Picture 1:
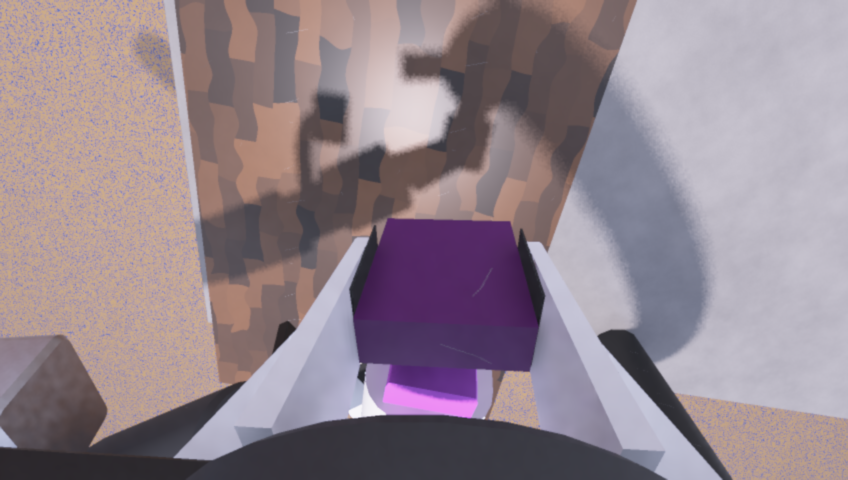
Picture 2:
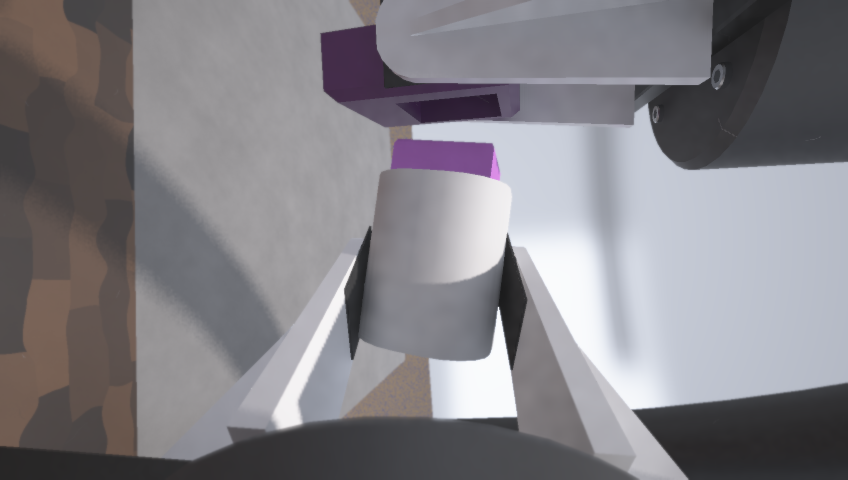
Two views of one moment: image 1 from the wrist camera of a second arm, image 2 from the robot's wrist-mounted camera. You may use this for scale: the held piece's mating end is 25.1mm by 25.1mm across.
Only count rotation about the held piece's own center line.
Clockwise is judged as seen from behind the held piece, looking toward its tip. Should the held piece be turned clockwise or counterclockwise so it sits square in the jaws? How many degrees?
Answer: clockwise, 13°
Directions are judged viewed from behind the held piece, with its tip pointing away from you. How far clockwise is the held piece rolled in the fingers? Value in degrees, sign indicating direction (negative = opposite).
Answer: -13
